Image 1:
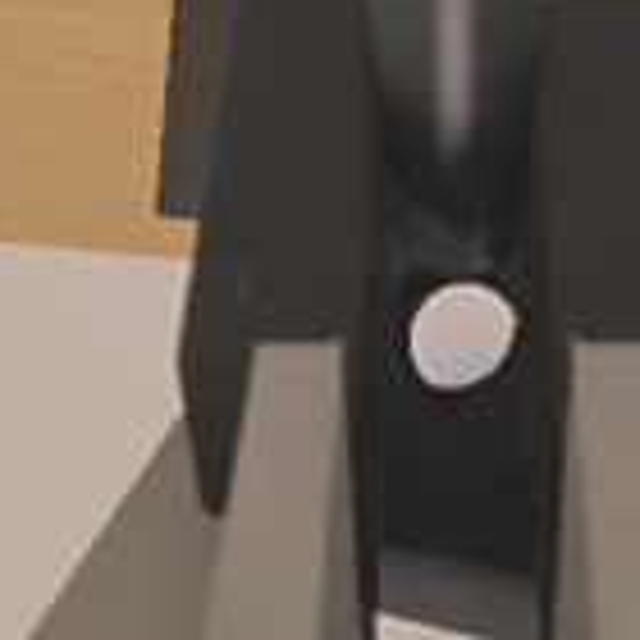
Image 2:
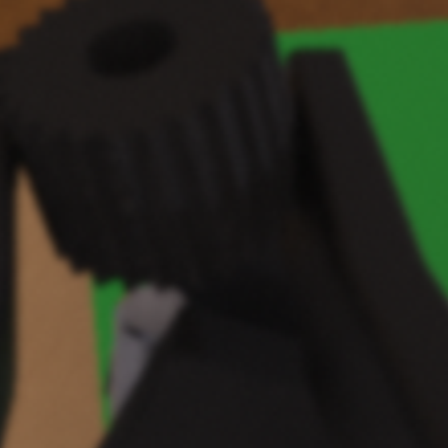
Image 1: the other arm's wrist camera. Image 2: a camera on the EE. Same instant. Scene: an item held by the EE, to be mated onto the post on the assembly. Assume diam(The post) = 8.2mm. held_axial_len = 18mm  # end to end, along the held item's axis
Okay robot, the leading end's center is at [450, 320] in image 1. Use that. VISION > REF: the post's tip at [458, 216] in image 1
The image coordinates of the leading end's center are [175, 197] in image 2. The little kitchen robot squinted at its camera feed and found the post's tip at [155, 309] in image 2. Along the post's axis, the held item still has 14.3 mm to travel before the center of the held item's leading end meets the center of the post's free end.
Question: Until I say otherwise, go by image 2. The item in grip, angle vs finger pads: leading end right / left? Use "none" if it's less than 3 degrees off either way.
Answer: Right
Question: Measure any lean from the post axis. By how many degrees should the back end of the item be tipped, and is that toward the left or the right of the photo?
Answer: 15.9°, toward the right.
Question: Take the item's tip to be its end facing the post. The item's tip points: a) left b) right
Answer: b
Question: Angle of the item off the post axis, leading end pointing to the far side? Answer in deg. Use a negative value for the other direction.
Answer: 2.5
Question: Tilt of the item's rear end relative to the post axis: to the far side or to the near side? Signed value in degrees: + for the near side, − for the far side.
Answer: 2.5
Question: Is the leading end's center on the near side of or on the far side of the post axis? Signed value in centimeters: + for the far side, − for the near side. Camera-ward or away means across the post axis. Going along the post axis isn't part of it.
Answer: 0.06
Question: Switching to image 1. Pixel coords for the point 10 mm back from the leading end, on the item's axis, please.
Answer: [459, 332]
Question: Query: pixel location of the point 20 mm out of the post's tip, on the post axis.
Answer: [460, 334]
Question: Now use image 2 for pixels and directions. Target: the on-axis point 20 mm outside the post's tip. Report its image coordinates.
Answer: [167, 153]
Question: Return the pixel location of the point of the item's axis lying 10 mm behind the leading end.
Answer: [151, 116]
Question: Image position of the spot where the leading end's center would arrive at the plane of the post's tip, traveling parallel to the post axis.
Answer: [167, 306]
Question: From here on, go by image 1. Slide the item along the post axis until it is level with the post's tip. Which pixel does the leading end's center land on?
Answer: [447, 233]
